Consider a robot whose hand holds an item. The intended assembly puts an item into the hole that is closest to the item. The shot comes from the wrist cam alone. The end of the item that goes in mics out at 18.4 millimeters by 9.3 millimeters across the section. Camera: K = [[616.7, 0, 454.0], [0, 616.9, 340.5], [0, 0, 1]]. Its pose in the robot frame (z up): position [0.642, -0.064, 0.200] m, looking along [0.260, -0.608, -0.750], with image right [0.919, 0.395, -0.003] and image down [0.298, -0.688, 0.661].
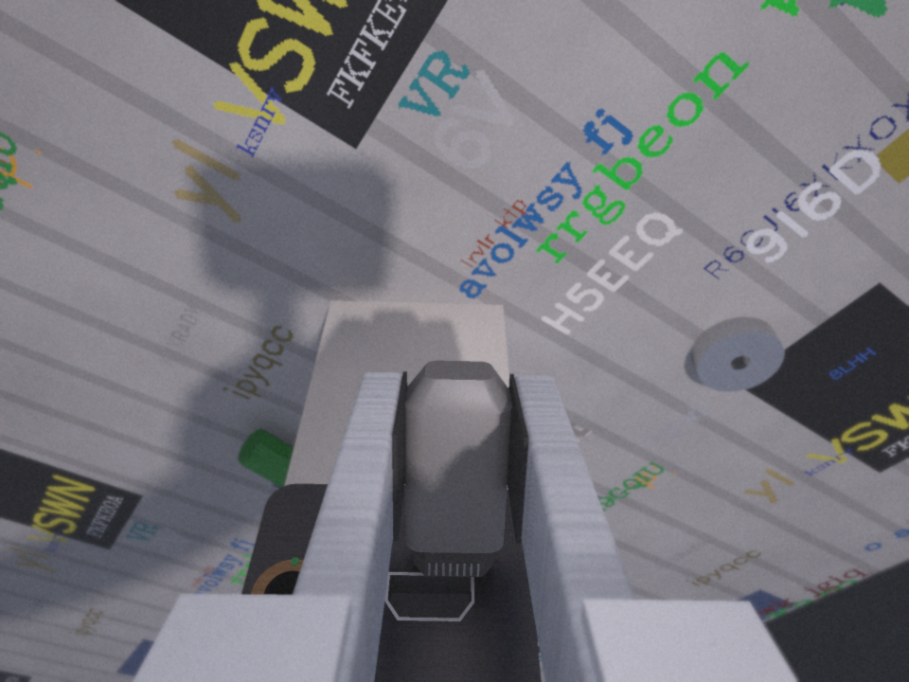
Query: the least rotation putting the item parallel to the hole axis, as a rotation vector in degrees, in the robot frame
[19, 7, 0]
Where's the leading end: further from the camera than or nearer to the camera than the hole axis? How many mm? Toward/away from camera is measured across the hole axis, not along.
further, 7.3 mm
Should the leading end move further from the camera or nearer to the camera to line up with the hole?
nearer
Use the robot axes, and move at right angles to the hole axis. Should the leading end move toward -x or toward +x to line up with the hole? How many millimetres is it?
-x, 4.9 mm
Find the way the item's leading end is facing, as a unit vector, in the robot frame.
[0.35, -0.87, 0.35]
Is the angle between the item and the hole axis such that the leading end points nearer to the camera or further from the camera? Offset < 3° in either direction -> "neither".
nearer
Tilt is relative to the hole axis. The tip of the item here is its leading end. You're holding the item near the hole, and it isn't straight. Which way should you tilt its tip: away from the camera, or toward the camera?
away
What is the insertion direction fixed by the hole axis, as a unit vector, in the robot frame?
[0.37, -0.93, 0.00]
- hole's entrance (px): (429, 596)
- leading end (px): (453, 563)
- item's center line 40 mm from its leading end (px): (457, 410)
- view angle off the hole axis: 26°
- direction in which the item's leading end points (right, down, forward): [-0.02, 0.93, 0.36]
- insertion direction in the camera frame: [-0.03, 0.75, 0.66]
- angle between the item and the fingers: 90°
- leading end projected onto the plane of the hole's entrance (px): (453, 566)
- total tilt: 20°
